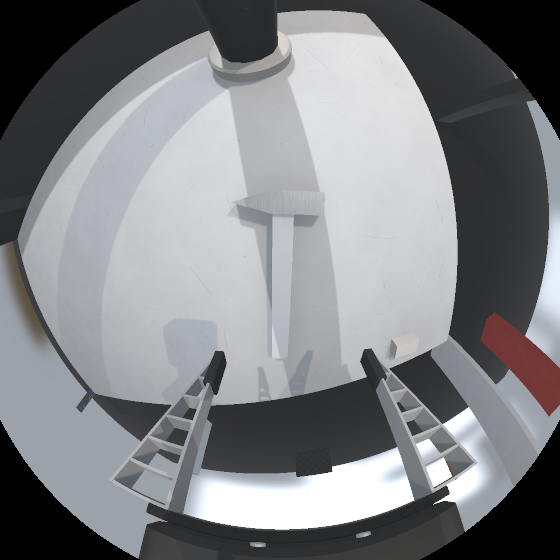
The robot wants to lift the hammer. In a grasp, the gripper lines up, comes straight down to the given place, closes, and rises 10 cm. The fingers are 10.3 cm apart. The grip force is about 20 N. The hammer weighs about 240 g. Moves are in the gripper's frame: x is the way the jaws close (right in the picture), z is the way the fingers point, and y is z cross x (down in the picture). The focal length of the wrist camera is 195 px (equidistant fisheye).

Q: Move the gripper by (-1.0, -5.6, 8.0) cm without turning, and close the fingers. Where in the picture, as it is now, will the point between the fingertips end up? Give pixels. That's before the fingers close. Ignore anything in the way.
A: (281, 256)

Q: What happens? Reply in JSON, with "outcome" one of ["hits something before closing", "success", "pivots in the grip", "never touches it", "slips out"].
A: {"outcome": "success"}
